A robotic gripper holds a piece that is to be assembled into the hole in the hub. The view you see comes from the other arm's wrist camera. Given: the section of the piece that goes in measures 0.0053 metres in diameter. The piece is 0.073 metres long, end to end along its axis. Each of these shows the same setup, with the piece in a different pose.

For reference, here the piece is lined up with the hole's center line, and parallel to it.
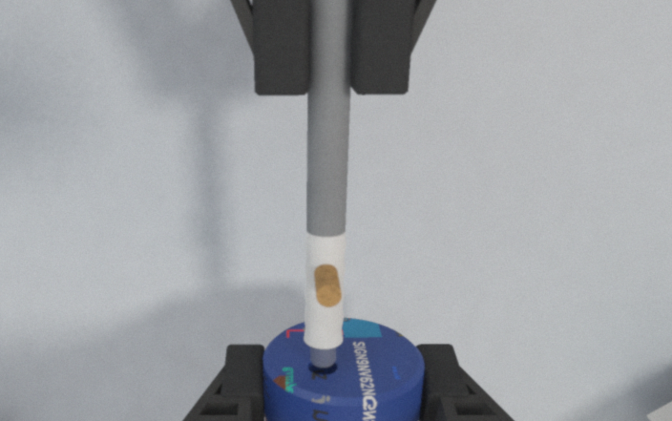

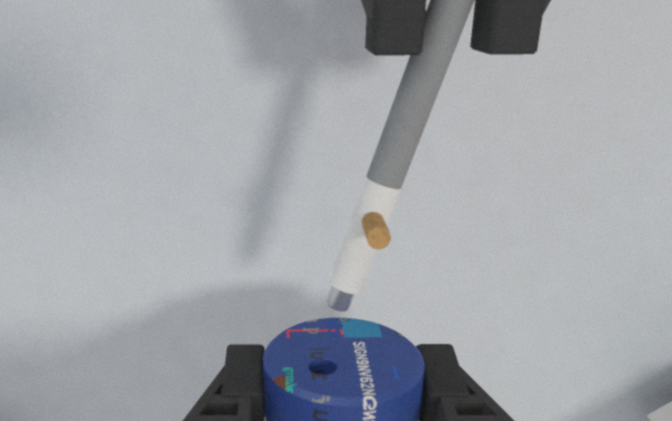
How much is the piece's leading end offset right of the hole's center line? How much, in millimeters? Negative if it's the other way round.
2.6
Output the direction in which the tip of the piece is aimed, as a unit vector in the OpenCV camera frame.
[-0.29, 0.87, 0.39]
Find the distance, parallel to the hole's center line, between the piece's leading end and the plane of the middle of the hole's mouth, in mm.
8.5 mm

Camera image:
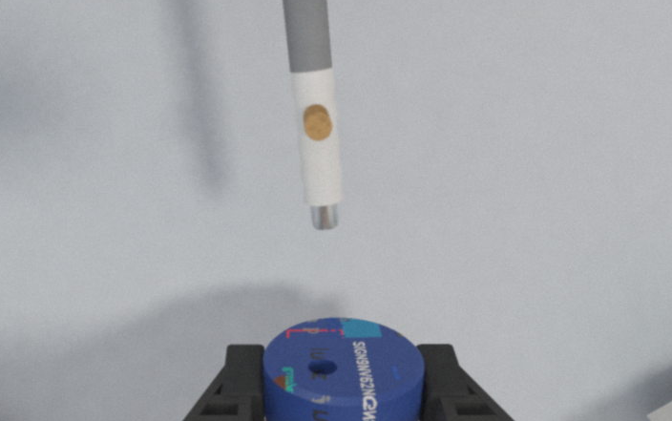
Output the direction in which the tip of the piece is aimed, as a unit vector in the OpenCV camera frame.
[0.12, 0.91, 0.41]
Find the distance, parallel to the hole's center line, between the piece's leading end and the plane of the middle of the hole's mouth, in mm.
29.4 mm

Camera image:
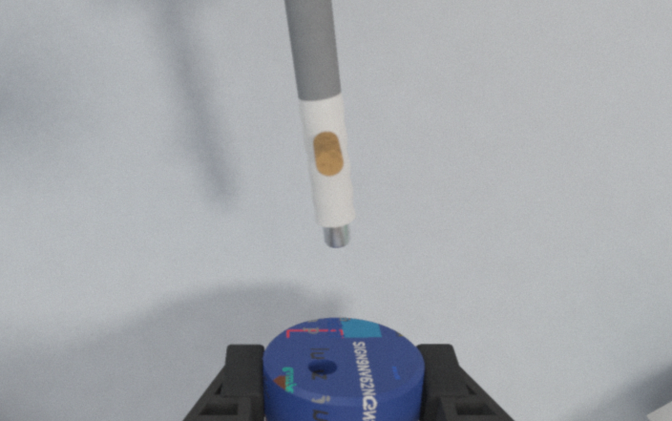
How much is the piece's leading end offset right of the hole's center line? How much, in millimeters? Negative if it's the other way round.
2.3
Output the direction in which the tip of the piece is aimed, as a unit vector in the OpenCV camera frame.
[0.16, 0.84, 0.52]
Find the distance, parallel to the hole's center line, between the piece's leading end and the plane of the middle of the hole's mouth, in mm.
26.3 mm

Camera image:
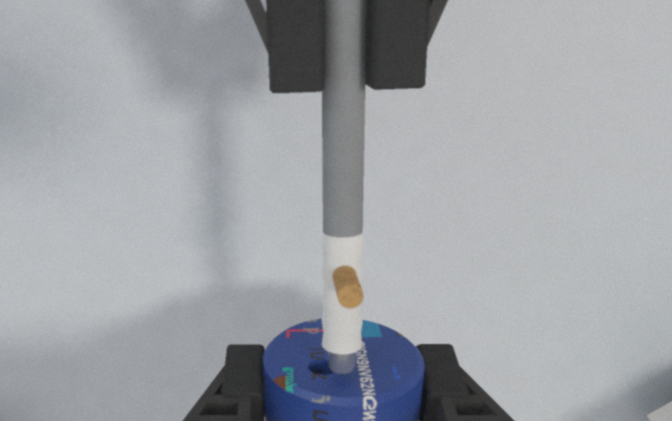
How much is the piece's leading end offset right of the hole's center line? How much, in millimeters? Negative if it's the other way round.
3.9
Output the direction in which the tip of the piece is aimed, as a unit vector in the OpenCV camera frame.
[0.03, 0.93, 0.38]
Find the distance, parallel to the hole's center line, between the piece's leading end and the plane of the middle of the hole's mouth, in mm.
1.8 mm
